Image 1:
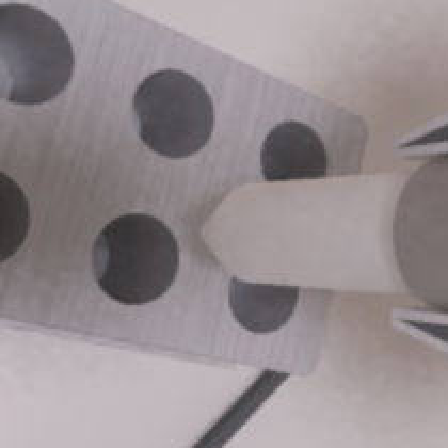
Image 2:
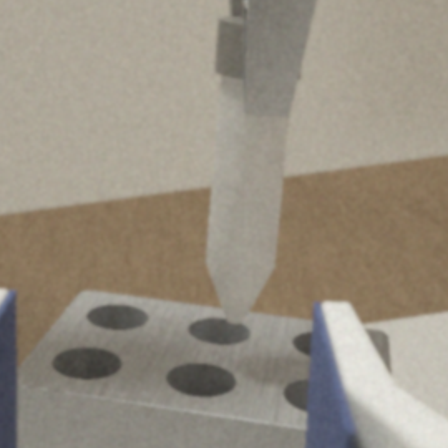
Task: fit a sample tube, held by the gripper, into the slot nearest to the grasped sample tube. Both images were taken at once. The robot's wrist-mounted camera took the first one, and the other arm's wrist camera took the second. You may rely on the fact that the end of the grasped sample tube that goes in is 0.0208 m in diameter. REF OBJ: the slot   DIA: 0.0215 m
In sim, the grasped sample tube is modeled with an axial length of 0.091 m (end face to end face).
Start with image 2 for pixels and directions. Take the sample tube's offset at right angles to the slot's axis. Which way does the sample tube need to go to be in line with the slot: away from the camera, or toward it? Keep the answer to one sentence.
It needs to go toward the camera.

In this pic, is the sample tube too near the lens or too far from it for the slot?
Too far

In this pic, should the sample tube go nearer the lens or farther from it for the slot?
Nearer

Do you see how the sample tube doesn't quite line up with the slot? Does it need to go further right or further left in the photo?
It needs to go further left.
